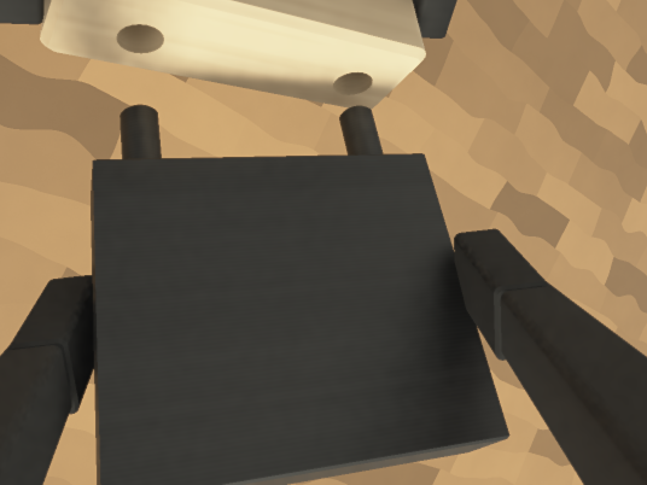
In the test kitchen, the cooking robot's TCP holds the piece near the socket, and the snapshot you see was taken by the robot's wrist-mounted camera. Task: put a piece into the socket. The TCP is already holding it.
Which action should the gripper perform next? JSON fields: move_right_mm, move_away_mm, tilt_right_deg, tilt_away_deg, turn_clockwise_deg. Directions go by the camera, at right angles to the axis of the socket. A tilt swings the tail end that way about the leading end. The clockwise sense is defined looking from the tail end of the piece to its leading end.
{"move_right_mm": 1.4, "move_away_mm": -10.3, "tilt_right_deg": -3, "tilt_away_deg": 0, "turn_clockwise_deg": 12}
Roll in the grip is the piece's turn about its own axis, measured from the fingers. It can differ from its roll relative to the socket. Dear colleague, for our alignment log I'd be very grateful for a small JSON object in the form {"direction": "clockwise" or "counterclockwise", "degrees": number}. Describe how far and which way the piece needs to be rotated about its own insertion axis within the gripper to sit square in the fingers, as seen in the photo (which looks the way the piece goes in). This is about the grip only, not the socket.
{"direction": "counterclockwise", "degrees": 16}
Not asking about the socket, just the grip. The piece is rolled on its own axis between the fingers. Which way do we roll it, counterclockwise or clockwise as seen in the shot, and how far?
Counterclockwise, 16°
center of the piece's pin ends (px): x=252, y=113
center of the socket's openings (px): x=254, y=63
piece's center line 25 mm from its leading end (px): x=270, y=225
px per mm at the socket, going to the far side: 3.0
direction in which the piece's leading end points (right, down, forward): [-0.18, -0.84, 0.51]
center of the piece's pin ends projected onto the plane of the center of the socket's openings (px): x=250, y=93
